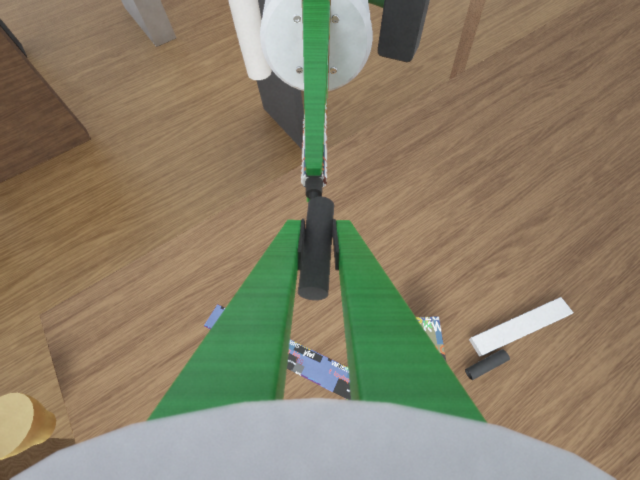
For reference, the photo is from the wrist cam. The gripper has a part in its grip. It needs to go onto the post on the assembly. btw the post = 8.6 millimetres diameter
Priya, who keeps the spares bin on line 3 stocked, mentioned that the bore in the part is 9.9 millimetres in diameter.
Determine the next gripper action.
Swing the part's rear end 4° right, pivoting on its leading end. Move the part 3.5 mm left. Then push it straight on.
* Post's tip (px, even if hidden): [313, 203]
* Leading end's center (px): [321, 204]
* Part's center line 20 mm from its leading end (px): [317, 240]
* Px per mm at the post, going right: 2.2
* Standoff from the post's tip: 0.6 mm
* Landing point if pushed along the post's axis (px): [321, 203]
